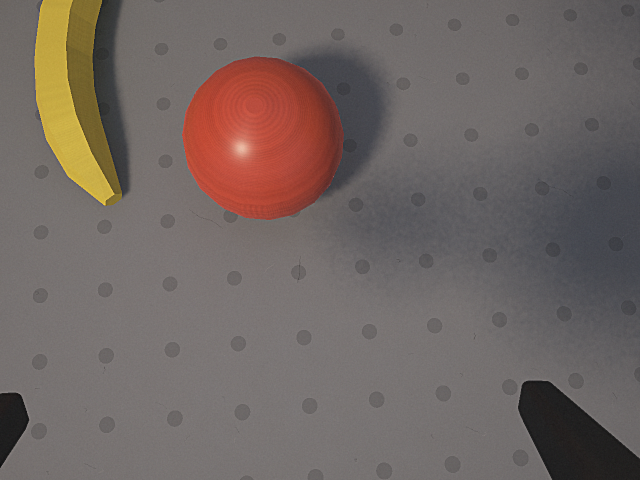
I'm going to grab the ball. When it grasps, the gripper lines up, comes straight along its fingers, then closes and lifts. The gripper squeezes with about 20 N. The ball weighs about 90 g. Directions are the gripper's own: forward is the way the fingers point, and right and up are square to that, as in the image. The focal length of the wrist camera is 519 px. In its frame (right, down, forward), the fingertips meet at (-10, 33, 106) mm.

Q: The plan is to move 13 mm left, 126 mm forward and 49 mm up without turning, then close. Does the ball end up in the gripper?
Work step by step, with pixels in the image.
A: Open fingertips: (125, 80) and (386, 74)
Their height above the table: 52 mm
Way in: clear.
The fingers overlap it by 20 mm from their tips.
They meet a corner or a slope.
That's too steep for friction to hold.
Answer: No

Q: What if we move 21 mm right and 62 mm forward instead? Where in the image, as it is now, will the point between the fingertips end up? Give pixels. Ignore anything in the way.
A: (353, 263)

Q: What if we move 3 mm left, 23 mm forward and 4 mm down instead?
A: (269, 352)
